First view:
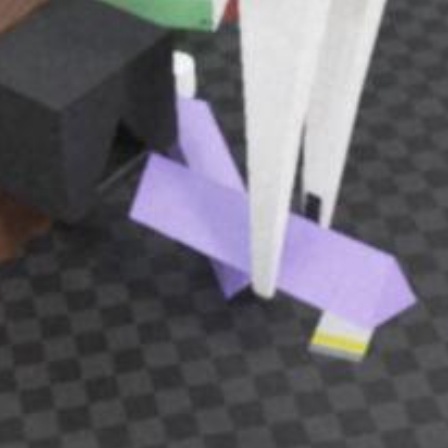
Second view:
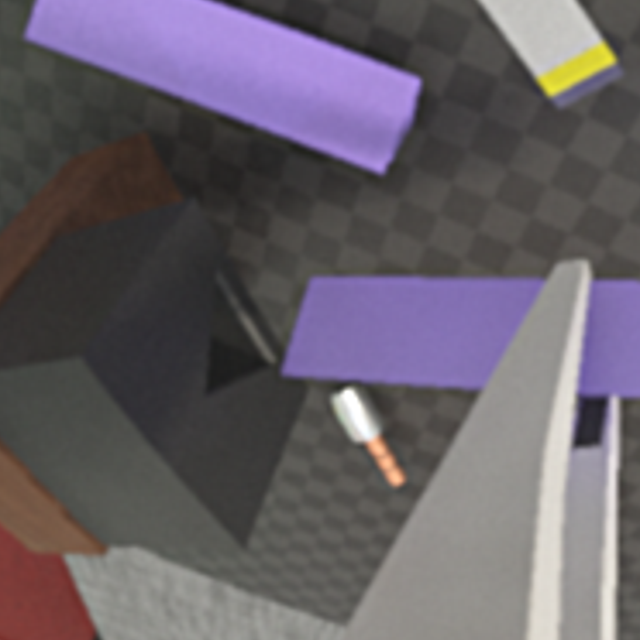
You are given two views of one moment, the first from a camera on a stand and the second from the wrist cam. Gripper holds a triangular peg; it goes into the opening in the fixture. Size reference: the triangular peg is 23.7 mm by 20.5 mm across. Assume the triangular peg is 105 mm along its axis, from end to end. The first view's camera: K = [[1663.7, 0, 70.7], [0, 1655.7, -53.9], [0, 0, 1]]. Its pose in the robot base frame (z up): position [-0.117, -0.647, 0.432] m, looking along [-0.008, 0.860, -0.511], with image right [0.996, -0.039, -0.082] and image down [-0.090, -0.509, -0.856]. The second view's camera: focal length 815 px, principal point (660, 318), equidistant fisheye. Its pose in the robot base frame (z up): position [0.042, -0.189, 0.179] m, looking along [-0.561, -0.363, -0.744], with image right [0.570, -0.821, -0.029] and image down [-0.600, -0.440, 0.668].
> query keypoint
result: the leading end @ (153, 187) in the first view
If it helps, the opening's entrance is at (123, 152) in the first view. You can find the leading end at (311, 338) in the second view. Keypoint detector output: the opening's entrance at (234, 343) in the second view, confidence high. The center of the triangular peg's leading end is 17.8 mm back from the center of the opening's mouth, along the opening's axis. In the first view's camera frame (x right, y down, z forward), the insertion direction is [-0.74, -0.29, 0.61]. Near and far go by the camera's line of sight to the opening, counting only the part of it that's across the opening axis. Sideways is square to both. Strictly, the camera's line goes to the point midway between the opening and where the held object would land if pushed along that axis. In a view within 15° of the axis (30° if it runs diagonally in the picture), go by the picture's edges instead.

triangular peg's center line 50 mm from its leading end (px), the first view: (258, 235)
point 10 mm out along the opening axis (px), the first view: (144, 163)
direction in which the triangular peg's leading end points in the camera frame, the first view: [-0.66, -0.22, 0.72]
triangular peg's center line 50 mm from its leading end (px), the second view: (518, 347)
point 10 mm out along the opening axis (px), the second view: (268, 338)
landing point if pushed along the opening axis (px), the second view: (250, 346)
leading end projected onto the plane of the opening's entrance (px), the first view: (115, 168)

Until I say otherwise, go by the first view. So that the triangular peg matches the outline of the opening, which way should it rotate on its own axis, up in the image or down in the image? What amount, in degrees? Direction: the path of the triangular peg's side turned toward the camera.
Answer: down, 9°

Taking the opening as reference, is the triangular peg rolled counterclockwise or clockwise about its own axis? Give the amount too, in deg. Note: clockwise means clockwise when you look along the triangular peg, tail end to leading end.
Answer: clockwise, 9°

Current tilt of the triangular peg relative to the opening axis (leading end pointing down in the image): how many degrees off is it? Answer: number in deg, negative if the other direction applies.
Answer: +1

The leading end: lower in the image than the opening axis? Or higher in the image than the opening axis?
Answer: lower

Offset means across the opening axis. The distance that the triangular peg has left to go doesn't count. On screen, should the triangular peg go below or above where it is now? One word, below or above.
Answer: above

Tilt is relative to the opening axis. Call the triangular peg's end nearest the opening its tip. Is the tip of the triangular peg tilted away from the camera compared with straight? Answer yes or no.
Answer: yes

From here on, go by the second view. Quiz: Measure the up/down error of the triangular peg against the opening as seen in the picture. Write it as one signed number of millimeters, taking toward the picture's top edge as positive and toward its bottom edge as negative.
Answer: -1.2 mm

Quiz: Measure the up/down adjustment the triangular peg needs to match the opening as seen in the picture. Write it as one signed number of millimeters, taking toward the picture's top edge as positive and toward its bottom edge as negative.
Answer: +1.2 mm
